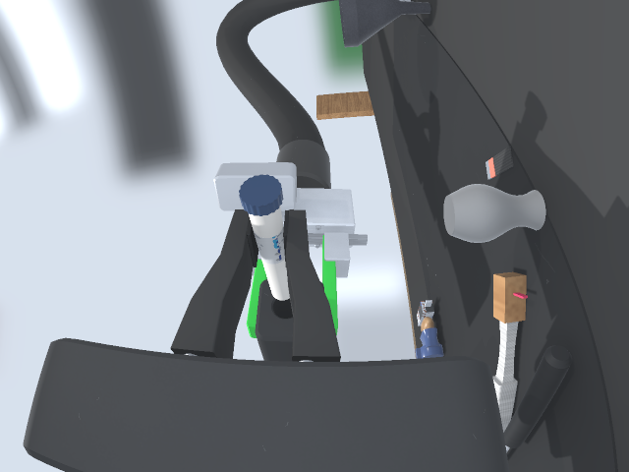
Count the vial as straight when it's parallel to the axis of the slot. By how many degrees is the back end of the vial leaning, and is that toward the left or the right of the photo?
3°, toward the left.
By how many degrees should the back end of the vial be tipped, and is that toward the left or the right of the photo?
3°, toward the right.
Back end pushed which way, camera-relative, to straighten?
Away from the camera.
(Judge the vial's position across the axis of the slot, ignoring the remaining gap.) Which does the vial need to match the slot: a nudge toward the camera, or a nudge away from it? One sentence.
It needs a nudge toward the camera.
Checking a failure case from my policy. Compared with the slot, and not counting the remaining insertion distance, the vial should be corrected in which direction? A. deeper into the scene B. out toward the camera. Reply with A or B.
B
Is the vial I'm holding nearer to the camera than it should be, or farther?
It's farther than it should be.
